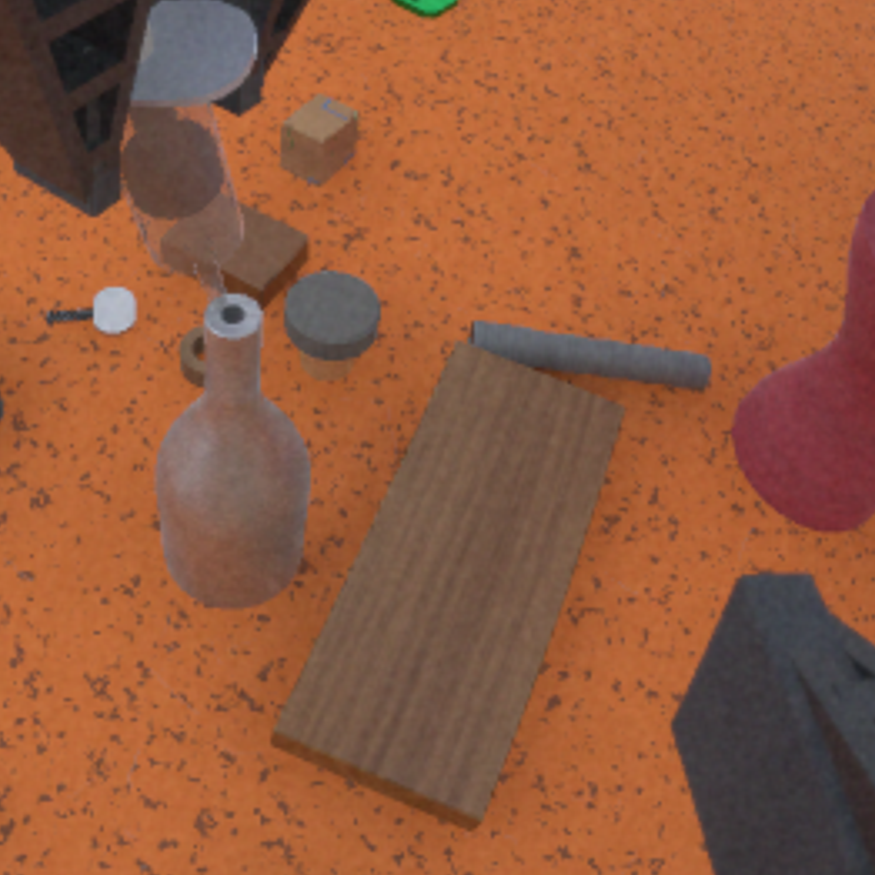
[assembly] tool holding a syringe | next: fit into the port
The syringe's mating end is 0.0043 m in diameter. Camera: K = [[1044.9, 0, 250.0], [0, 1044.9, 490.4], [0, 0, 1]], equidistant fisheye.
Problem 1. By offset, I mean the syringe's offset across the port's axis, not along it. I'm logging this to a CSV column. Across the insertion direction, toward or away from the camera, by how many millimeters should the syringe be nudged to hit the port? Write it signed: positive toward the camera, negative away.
2.2
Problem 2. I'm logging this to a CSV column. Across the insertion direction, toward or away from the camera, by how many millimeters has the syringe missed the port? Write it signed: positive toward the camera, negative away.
-2.2
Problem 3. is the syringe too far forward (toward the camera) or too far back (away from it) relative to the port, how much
too far back, 2.2 mm
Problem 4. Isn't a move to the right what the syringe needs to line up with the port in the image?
Yes
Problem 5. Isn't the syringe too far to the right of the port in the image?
No
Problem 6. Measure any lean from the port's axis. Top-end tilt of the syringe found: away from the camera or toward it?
The top end is tilted 11° toward the camera.
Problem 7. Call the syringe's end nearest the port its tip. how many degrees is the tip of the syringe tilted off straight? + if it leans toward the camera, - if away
-11°
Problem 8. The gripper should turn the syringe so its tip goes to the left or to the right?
So the tip goes to the left.
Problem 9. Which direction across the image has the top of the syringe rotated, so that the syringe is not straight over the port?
Left
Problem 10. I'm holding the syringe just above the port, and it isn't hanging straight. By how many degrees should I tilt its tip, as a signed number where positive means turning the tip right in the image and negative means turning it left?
-9°
